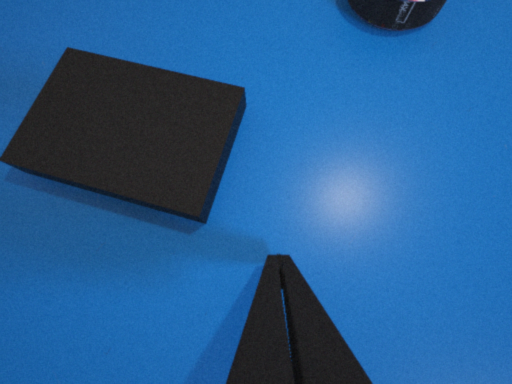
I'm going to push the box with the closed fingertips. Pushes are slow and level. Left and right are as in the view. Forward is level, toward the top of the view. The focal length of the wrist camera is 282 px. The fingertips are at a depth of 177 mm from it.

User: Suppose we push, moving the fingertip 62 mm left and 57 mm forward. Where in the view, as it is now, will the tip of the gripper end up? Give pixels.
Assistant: (186, 179)

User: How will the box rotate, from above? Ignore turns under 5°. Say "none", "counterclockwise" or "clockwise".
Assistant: none

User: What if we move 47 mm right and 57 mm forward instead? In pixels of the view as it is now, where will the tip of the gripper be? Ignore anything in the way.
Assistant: (345, 177)

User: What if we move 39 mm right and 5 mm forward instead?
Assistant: (340, 255)

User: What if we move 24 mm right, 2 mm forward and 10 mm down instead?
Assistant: (313, 261)
